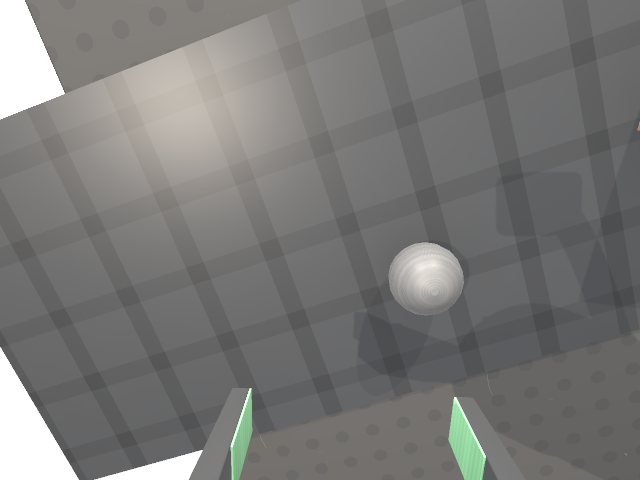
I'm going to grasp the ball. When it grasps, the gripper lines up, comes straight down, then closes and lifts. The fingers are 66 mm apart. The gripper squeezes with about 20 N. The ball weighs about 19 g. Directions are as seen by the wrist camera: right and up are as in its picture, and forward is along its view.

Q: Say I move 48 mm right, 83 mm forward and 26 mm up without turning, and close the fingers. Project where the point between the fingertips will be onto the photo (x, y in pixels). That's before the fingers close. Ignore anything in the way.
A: [425, 298]

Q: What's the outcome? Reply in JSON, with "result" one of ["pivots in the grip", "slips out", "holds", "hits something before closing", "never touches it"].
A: {"result": "holds"}

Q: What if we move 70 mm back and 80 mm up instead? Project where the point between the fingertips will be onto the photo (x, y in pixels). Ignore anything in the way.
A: [390, 90]

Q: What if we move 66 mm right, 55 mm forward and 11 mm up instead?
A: [479, 337]

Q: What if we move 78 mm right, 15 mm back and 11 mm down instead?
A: [623, 475]

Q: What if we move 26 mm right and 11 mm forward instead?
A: [420, 400]
